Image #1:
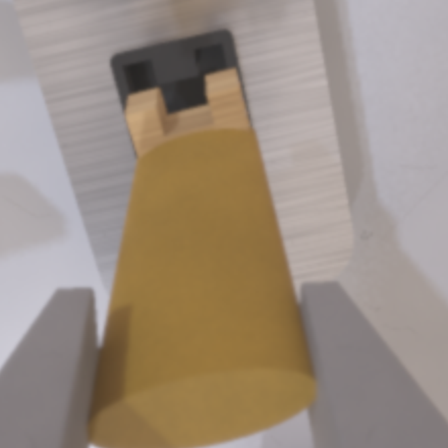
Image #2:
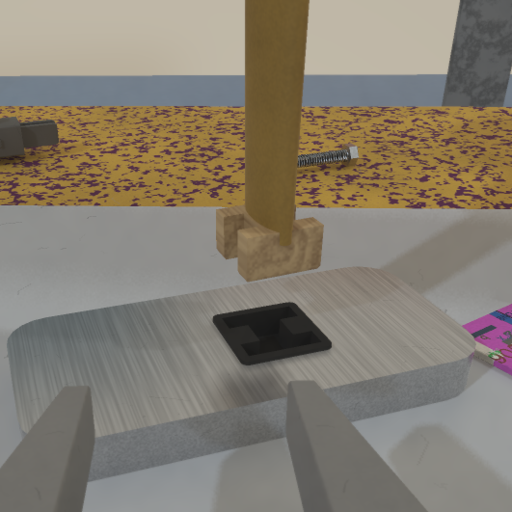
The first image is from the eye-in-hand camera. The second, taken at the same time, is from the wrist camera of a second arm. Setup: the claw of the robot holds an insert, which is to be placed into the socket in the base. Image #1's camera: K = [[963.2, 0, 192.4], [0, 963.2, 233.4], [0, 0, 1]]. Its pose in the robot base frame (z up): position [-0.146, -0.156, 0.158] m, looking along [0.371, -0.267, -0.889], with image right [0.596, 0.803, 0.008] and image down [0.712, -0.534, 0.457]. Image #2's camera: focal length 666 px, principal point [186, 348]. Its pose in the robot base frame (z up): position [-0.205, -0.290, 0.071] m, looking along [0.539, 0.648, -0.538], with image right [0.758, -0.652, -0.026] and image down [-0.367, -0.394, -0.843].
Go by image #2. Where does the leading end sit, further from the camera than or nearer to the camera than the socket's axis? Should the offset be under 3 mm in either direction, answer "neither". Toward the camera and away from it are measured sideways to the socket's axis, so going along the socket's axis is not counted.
neither
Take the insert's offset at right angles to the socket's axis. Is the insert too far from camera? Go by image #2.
Yes
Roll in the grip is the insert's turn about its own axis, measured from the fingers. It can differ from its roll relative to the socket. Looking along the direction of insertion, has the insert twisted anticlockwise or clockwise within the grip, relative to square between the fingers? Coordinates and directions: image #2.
anticlockwise
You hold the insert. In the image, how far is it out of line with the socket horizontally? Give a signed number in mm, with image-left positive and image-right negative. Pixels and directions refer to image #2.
+2 mm
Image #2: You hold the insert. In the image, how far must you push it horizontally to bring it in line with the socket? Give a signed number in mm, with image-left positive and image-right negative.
-2 mm
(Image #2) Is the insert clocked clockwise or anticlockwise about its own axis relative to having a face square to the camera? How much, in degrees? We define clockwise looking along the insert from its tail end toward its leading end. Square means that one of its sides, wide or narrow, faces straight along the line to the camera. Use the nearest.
Anticlockwise, 25.7 deg
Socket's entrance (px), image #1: [183, 101]
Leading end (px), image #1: [195, 130]
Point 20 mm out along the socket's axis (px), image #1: [183, 140]
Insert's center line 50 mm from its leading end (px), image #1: [198, 269]
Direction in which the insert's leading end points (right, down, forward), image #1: [0.00, -0.45, 0.89]
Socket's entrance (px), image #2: [270, 329]
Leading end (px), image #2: [266, 259]
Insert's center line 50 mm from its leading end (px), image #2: [274, 31]
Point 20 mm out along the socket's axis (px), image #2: [273, 257]
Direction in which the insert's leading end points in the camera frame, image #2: [0.03, 0.84, 0.54]
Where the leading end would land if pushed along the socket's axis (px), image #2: [263, 325]
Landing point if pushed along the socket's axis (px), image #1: [194, 95]
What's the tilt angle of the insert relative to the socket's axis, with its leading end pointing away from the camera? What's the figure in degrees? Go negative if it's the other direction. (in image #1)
+0.5
